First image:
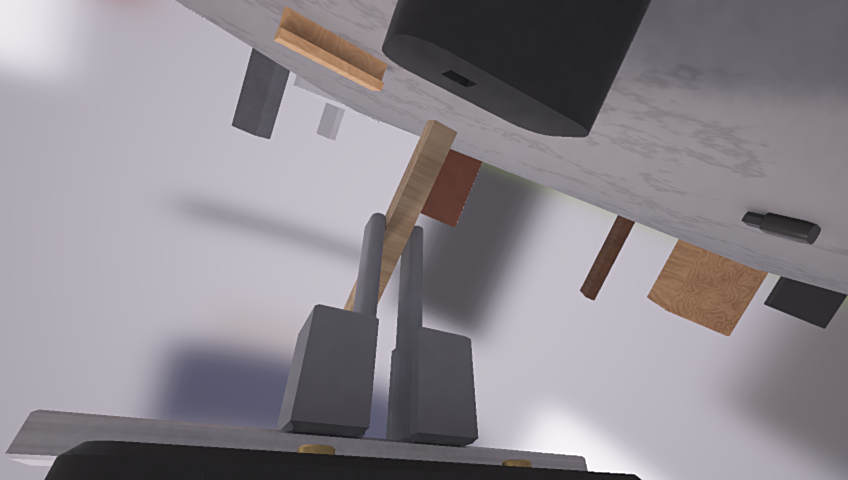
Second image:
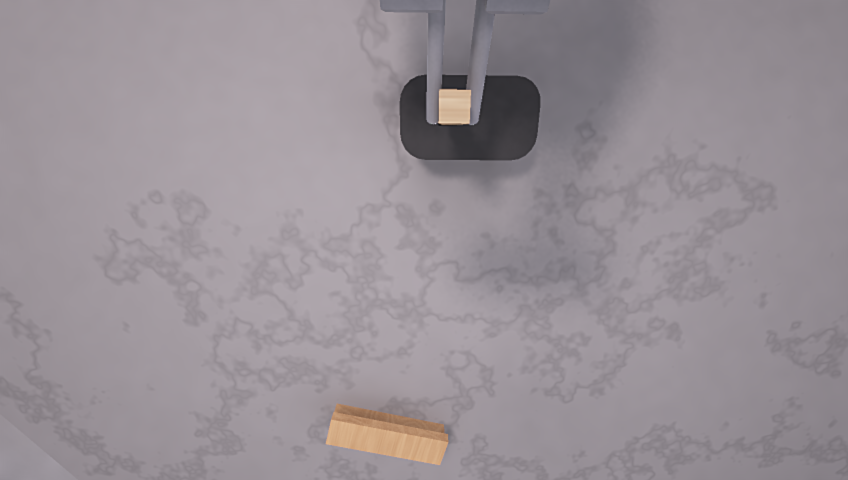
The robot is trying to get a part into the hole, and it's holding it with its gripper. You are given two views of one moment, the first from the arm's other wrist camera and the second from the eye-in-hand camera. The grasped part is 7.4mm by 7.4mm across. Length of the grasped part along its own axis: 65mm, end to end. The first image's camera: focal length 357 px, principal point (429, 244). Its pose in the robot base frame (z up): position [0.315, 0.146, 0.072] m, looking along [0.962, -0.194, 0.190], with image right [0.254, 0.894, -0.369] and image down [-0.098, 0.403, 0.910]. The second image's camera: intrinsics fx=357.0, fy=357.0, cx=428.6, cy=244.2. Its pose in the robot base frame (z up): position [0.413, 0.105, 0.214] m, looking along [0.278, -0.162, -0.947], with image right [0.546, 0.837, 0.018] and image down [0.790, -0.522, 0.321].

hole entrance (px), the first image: (458, 79)
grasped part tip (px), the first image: (442, 126)
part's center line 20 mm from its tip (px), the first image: (413, 190)
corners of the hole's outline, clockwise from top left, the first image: (440, 74), (451, 70), (477, 84), (466, 87)
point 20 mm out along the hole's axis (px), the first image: (432, 148)
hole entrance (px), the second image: (448, 115)
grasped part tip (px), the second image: (451, 115)
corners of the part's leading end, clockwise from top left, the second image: (442, 105), (460, 105), (460, 124), (442, 124)
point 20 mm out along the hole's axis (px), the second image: (451, 114)
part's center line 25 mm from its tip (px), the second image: (452, 112)
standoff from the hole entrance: 13 mm
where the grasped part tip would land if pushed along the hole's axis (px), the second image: (449, 115)
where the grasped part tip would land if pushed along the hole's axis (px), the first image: (460, 80)
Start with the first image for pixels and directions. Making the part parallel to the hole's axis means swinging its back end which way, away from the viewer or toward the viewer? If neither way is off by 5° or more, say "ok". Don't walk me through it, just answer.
ok
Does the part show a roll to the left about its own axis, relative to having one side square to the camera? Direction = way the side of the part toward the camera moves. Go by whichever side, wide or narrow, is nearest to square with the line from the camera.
no
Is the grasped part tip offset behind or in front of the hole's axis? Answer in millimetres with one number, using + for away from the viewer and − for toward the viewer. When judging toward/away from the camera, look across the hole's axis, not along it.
0
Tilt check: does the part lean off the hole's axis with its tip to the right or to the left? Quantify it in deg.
3° right
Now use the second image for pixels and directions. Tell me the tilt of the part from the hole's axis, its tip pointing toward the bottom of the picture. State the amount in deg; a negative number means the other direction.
0
